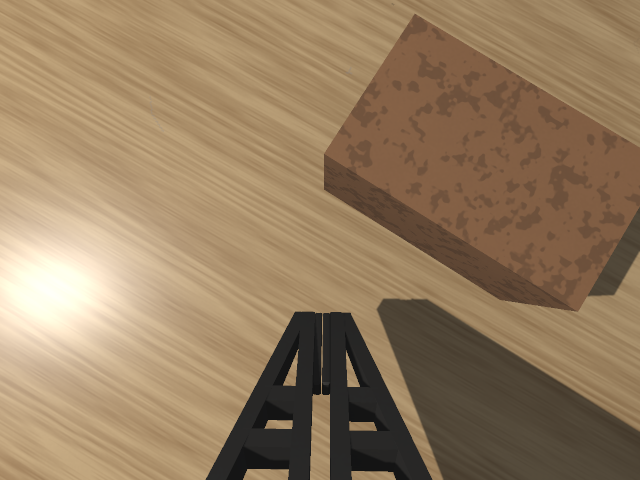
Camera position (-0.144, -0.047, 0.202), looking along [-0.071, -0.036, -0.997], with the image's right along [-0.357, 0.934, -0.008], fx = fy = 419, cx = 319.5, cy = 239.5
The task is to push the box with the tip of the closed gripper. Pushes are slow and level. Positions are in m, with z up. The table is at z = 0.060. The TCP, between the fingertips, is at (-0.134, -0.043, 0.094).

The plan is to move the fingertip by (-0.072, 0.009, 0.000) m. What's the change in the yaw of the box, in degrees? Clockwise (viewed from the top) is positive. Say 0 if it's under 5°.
49
